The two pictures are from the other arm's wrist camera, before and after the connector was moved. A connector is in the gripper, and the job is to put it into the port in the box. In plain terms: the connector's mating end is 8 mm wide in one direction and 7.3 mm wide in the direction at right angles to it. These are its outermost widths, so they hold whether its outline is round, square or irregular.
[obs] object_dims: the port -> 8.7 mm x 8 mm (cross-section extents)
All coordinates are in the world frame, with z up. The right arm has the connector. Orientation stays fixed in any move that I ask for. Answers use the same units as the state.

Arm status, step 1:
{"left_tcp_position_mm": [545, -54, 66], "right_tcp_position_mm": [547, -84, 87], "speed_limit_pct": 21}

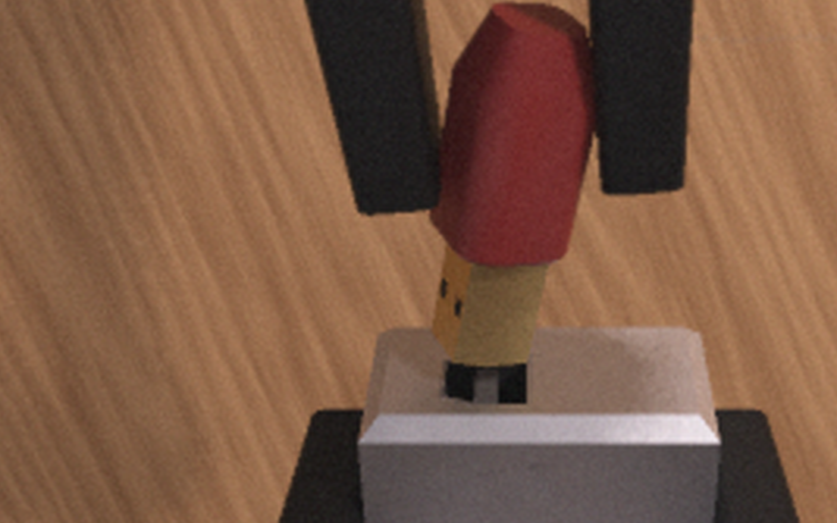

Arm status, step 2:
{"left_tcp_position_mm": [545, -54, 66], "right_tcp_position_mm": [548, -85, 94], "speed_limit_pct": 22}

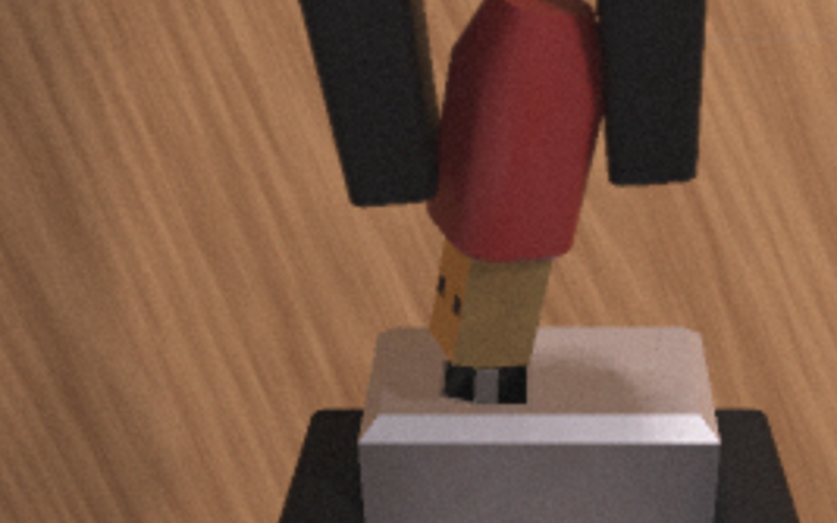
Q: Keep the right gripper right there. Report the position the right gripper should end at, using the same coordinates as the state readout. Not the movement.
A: [548, -85, 94]
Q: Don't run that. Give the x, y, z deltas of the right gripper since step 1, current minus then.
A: [1, -1, 7]
